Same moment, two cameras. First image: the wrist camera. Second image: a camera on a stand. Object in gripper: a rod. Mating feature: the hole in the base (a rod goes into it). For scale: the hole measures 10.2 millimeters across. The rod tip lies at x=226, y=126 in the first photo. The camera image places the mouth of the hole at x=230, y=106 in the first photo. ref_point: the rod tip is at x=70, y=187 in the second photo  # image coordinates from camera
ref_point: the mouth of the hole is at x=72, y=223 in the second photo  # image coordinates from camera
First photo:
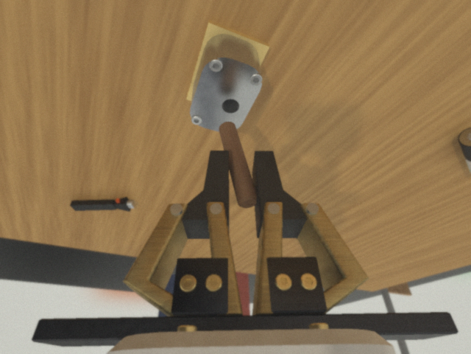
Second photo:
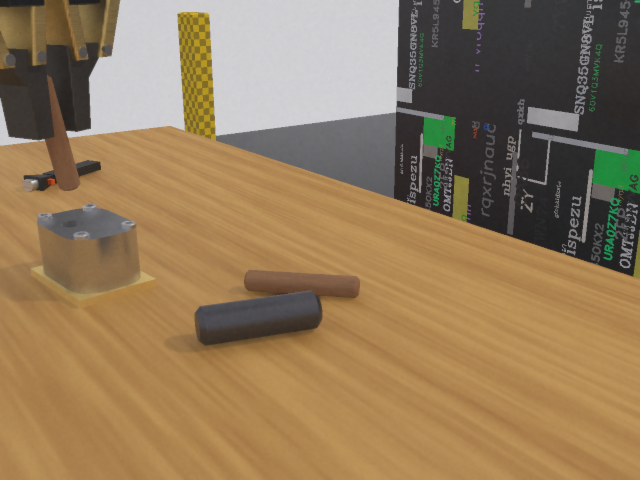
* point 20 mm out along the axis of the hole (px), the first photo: x=230, y=130
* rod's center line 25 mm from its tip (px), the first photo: x=236, y=160
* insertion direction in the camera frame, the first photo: [-0.02, -0.80, 0.60]
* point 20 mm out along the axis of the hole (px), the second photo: x=67, y=180
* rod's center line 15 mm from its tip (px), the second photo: x=61, y=156
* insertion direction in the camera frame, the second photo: [0.01, 0.95, 0.32]
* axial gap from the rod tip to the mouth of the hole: 15.9 mm
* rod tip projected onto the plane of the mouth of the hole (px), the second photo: x=74, y=222
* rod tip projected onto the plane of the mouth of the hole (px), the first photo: x=226, y=107
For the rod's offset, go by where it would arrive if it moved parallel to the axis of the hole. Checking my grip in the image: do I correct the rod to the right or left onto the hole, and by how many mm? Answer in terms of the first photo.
Right, 2.2 mm
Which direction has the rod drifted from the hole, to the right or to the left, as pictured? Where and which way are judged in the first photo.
It has drifted to the left.
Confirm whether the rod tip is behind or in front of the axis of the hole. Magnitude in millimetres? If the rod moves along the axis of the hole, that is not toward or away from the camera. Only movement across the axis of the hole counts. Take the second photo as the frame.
2.4 mm behind
